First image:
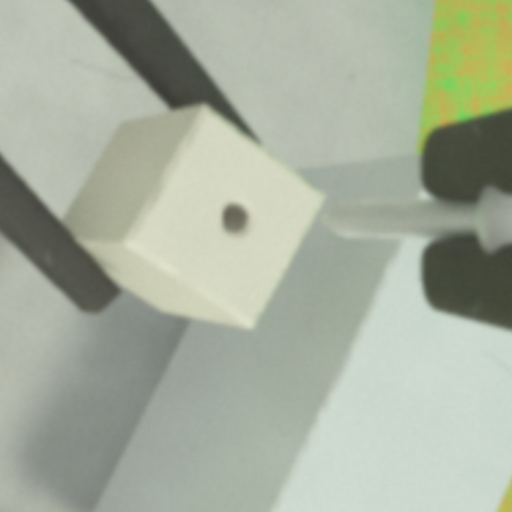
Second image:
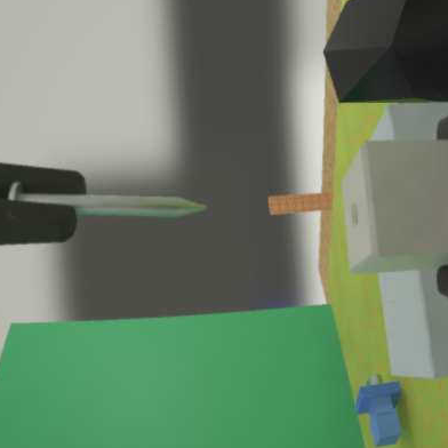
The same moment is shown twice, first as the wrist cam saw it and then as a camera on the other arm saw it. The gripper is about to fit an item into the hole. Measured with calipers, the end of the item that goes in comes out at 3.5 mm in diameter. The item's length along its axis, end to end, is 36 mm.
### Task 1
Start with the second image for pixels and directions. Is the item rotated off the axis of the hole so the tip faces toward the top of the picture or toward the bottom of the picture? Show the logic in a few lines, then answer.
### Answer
Tip at [206, 207]
20 mm back along its center line: [96, 204]
If it were straight, that would be at [98, 211]
The difference has a component of 7.0 px toward the top of the picture
At about 5.54 px/mm, that's 7.0 / 5.54 = 1.3 mm
Its tail end leans asin(1.3 / 20) = 4° that way, so its tip points toward the bottom of the picture
=> Down
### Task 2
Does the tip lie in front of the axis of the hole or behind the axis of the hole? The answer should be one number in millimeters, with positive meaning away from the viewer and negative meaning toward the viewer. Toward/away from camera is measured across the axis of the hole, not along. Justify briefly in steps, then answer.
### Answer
The second image: tip at [206, 207], hole at [354, 216]
The first image: tip at [322, 218], hole at [237, 217]
Let g be the gap along the axis, d the offset away from the second image's camera, and s the offset downward in the second image
s ≈ -2.6 mm
In the second image it looks 26.0 mm out along the axis: 0.98 g + 0.22 d = 26.0
In the first image it looks 0.0 mm across the axis (down is positive): 0.73 d - 0.68 s = 0.0
Solving: g = 27.1 mm, d = -2.4 mm
=> -2.4
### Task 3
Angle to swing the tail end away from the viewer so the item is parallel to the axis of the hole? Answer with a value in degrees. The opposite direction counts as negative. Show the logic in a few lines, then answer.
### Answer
If it were straight, the item would be seen about 95° from end-on
It's seen about 91° from end-on
Its tail end leans 95 - 91 = 4° toward the viewer, so its tip points away from the viewer
=> 4
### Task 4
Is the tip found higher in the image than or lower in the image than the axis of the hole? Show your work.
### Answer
Tip at [206, 207], hole at [354, 216]
Gap along the axis ≈ 27.2 mm
Pushed straight in, it lands at [356, 202]
Its miss has a component of 14.1 px toward the top of the picture
Scale that way ≈ 5.42 px/mm
Offset = 14.1 / 5.42 = 2.6 mm
=> Higher
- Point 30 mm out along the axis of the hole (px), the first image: [366, 218]
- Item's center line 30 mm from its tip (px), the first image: [482, 219]
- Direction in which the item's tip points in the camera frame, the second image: [0.99, 0.03, 0.16]
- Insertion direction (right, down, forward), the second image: [0.99, -0.04, 0.09]
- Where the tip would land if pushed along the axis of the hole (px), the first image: [211, 217]
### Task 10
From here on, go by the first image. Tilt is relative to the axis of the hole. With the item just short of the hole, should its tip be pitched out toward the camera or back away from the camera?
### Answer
Out toward the camera
